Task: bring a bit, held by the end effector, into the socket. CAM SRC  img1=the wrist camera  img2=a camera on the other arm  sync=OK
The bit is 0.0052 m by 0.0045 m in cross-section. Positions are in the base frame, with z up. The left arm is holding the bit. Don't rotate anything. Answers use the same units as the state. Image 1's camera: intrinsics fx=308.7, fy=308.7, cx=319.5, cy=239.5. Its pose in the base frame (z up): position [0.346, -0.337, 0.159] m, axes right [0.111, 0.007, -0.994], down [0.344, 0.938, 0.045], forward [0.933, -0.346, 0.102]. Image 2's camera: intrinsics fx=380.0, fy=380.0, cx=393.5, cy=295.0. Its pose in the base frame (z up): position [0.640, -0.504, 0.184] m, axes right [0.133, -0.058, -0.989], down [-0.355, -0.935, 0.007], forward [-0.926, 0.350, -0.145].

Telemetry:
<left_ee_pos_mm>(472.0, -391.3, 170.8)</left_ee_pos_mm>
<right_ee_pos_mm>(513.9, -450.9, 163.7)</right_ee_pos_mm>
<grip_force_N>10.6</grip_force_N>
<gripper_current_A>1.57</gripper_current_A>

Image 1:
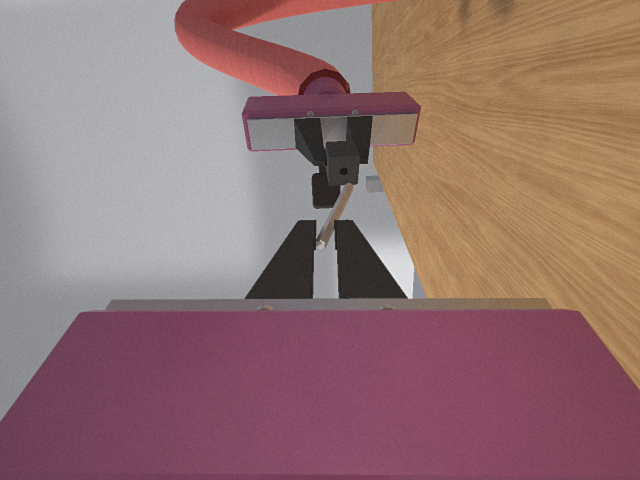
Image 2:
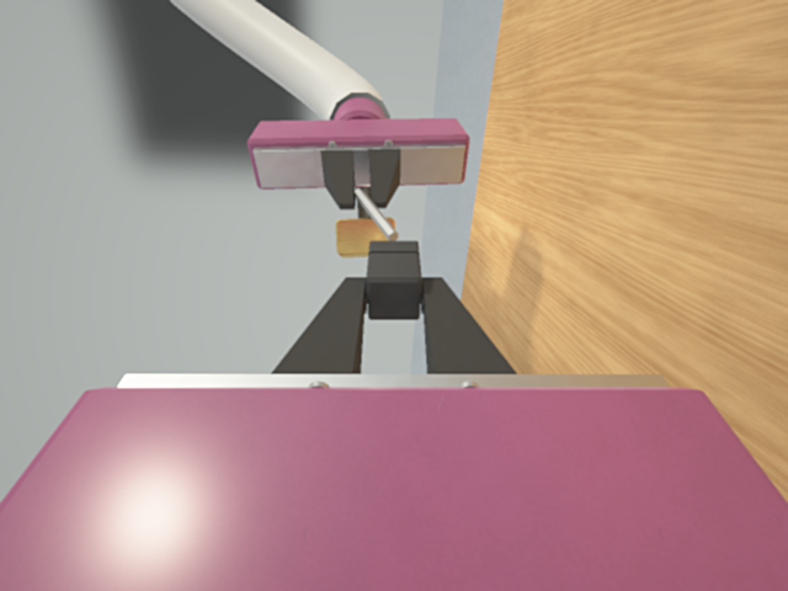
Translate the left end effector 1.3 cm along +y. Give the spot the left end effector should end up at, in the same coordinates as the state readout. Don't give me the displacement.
(472.0, -378.3, 170.8)

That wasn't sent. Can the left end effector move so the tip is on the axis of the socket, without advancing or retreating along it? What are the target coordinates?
(474.9, -389.7, 171.0)

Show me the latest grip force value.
10.6 N
